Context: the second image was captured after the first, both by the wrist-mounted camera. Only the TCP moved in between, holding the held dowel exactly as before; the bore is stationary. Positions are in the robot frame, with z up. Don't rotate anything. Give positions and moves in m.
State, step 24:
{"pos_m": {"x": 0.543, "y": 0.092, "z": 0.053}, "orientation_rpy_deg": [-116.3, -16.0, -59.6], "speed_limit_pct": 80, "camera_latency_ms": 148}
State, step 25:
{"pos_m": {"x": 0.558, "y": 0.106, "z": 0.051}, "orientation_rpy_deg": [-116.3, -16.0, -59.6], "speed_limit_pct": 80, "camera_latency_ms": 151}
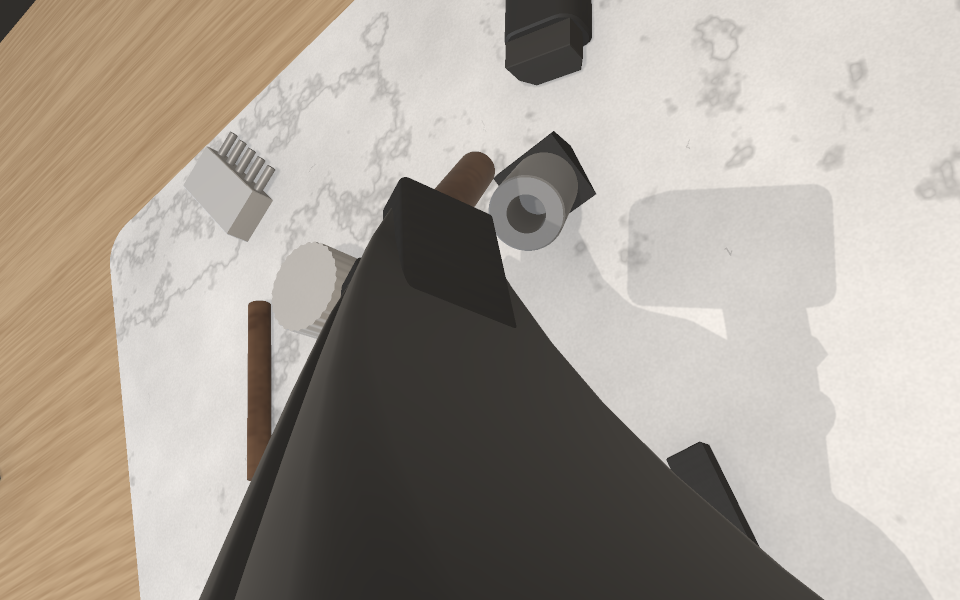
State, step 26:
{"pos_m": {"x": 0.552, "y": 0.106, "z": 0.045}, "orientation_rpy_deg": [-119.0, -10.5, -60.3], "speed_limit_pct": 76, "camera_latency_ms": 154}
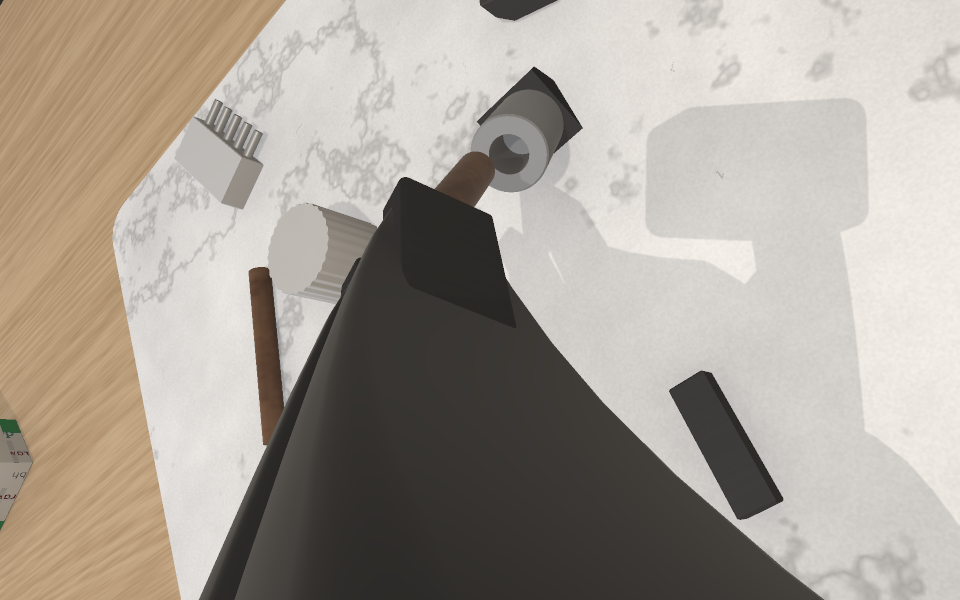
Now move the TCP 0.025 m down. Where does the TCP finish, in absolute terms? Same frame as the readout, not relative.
{"x": 0.552, "y": 0.106, "z": 0.020}
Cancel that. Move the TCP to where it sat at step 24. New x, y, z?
{"x": 0.543, "y": 0.092, "z": 0.053}
